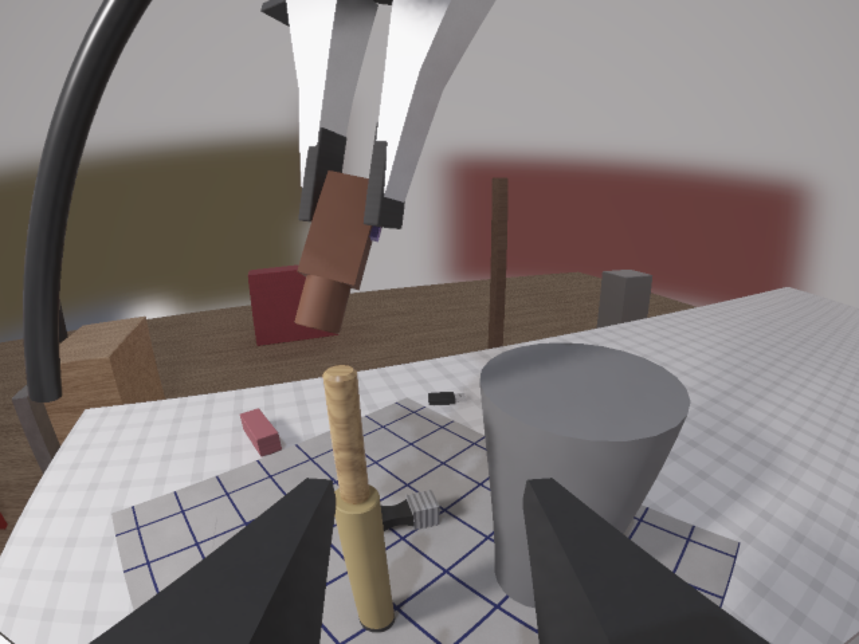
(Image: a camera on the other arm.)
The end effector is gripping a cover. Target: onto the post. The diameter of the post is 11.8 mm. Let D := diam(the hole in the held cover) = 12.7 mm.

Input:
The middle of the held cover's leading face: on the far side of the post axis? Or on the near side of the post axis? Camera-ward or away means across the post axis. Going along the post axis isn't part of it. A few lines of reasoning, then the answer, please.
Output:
Bottom at [316, 328], post at [339, 370]
Gap along the axis ≈ 11.3 mm
Pushed straight on, it lands at [320, 358]
Its miss has a component of 14.1 px to the far side
Scale that way ≈ 1.12 px/mm
Offset = 14.1 / 1.12 = 12.6 mm
Answer: far side
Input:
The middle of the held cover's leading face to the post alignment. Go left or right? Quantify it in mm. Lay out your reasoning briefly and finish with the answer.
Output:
Bottom at [316, 328], post at [339, 370]
Gap along the axis ≈ 11.3 mm
Pushed straight on, it lands at [320, 358]
Its miss has a component of 18.3 px left
Scale that way ≈ 2.85 px/mm
Offset = 18.3 / 2.85 = 6.4 mm
Answer: right, 6.4 mm
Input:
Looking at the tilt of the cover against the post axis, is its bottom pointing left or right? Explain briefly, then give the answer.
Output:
Bottom at [316, 328]
50 mm back along its center line: [354, 195]
If it were straight, that would be at [307, 183]
The difference has a component of 47.4 px right
At about 2.86 px/mm, that's 47.4 / 2.86 = 16.6 mm
Its upper end leans asin(16.6 / 50) = 19° that way, so its bottom points left
Answer: left
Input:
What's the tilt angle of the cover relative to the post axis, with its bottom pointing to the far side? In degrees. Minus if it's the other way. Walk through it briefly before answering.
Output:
If it were straight, the cover would be seen about 72° from end-on
It's seen about 89° from end-on
Its upper end leans 89 - 72 = 17° to the far side, so its bottom points to the near side
Answer: -17
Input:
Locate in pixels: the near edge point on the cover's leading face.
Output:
[318, 329]
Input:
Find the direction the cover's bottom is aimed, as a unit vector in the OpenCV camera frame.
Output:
[-0.24, 0.97, -0.06]
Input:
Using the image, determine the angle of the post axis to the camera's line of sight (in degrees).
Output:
66 degrees
